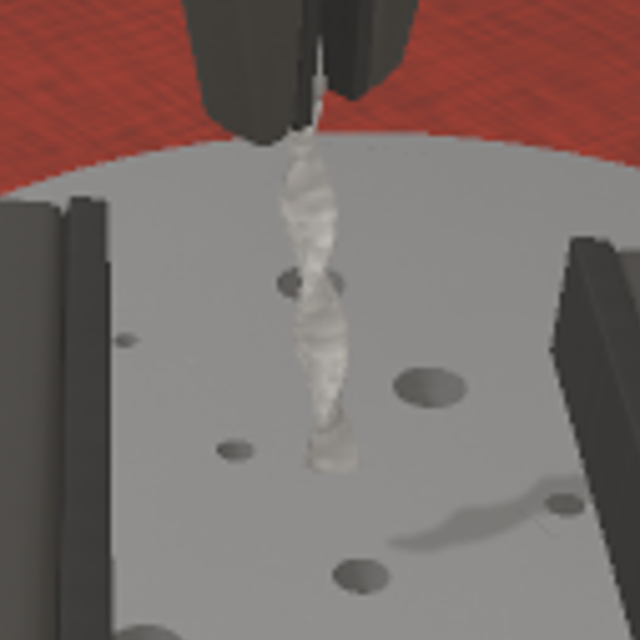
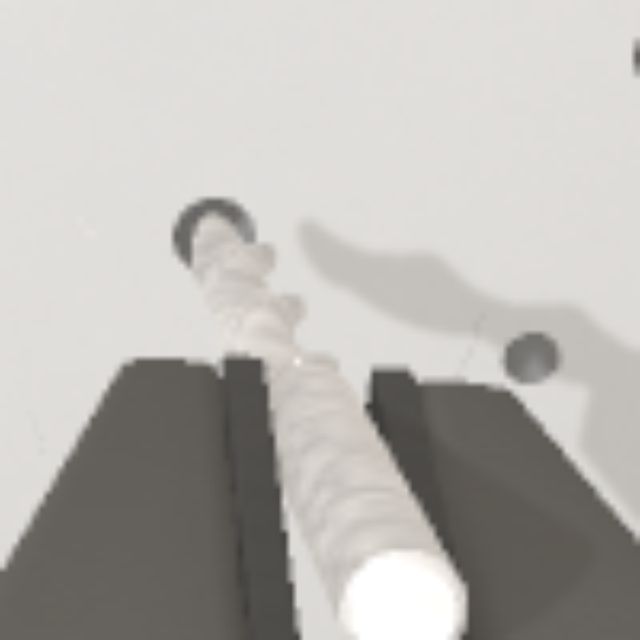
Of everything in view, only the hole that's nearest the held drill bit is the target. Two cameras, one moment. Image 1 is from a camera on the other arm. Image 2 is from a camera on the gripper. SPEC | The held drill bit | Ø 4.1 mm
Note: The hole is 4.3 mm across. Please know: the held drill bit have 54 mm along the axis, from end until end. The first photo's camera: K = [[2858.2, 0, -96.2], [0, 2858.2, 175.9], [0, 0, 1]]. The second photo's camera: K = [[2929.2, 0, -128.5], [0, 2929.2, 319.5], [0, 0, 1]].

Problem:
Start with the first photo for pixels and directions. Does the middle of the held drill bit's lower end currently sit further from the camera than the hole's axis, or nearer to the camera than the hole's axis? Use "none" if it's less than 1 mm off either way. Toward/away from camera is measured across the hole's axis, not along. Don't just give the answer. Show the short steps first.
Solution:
The first photo: leading end at (333,467), hole at (361,575)
The second photo: leading end at (226,248), hole at (214,236)
Let g be the gap along the axis, d the offset away from the first photo's camera, and s the offset to the right in the first photo
s ≈ -2.3 mm
In the first photo it looks 7.9 mm out along the axis: 0.79 g + 0.61 d = 7.9
In the second photo it looks 0.5 mm across the axis (right is positive): 0.91 d + 0.41 s = 0.5
Solving: g = 8.8 mm, d = 1.6 mm
Answer: further

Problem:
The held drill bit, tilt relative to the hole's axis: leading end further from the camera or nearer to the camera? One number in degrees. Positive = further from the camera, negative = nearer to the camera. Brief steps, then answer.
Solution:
If it were straight, the held drill bit would be seen about 54° from end-on
It's seen about 62° from end-on
Its rear end leans 62 - 54 = 8° further from the camera, so its leading end points nearer to the camera
Answer: -8

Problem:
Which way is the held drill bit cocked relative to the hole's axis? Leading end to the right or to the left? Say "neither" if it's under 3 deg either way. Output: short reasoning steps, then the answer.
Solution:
Leading end at (333,467)
20 mm back along its center line: (308,222)
If it were straight, that would be at (339,238)
The difference has a component of 31.5 px to the left
At about 14.15 px/mm, that's 31.5 / 14.15 = 2.2 mm
Its rear end leans asin(2.2 / 20) = 6° that way, so its leading end points to the right
Answer: right
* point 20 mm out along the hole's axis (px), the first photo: (369,354)
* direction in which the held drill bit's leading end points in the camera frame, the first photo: [0.14, 0.92, 0.37]
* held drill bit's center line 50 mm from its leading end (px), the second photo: (386,576)
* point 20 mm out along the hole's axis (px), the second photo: (239,394)
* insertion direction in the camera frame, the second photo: [0.05, -0.40, 0.92]
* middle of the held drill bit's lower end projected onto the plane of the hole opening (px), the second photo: (215,186)
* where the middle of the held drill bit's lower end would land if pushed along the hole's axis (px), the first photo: (330,561)
